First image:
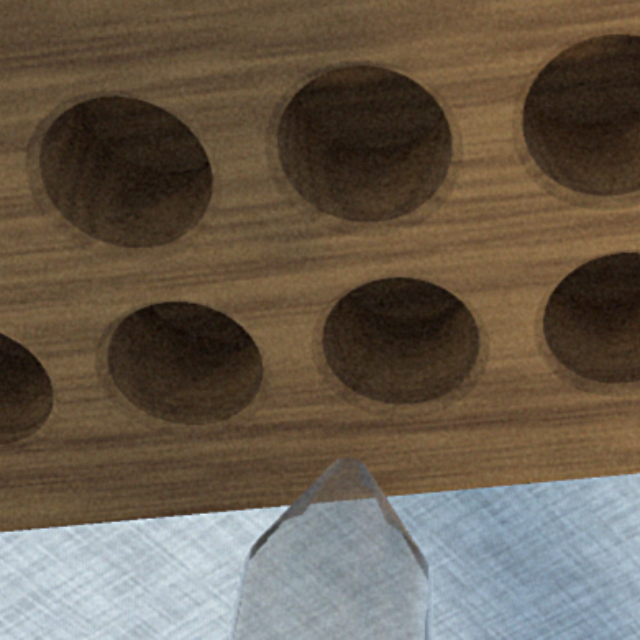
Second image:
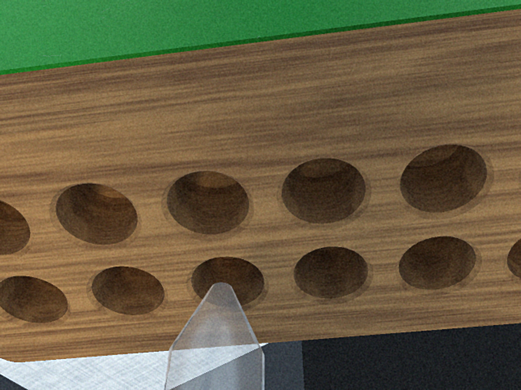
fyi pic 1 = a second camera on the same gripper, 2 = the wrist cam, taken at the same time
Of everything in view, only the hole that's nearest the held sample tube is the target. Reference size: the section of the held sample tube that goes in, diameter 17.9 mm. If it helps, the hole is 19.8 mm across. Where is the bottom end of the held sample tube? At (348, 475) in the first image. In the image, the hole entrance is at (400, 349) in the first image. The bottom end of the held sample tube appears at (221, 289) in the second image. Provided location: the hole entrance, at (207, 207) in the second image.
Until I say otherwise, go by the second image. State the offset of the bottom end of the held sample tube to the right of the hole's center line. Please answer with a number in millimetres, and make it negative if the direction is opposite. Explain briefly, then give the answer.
Tip at (221, 289), hole at (207, 207)
Gap along the axis ≈ 24.5 mm
Pushed straight in, it lands at (227, 213)
Its miss has a component of 20.7 px to the right
Scale that way ≈ 4.18 px/mm
Offset = 20.7 / 4.18 = 5.0 mm
Answer: 5.0
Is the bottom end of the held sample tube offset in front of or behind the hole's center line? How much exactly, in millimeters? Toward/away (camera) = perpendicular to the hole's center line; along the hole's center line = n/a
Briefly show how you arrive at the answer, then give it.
The second image: tip at (221, 289), hole at (207, 207)
The first image: tip at (348, 475), hole at (400, 349)
Let g be the gap along the axis, d the offset away from the second image's camera, and s the offset to the right in the second image
s ≈ 4.9 mm
In the second image it looks 16.5 mm out along the axis: 0.64 g + 0.77 d - 0.02 s = 16.5
In the first image it looks 13.5 mm out along the axis: 0.6 g - 0.8 d - 0.06 s = 13.5
Solving: g = 24.5 mm, d = 1.2 mm
Answer: 1.2 mm behind
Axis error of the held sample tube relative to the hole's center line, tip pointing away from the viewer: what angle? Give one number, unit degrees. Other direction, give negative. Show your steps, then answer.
Tip at (221, 289)
20 mm back along its center line: (215, 376)
If it were straight, that would be at (214, 372)
The difference has a component of 4.7 px away from the viewer
At about 3.25 px/mm, that's 4.7 / 3.25 = 1.4 mm
Its back end leans asin(1.4 / 20) = 4° that way, so its tip points toward the viewer
Answer: -4
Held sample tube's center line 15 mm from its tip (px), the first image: (337, 576)
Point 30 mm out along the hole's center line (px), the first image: (391, 526)
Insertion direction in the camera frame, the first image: [0.01, -0.53, 0.85]
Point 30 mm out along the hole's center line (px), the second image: (195, 303)
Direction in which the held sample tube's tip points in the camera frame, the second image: [0.01, -0.68, 0.74]
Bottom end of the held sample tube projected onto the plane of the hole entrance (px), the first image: (361, 337)
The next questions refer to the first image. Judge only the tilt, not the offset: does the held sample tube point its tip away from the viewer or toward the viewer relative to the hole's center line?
Away
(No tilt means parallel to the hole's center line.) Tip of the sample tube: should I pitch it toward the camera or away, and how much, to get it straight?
Toward, 4°
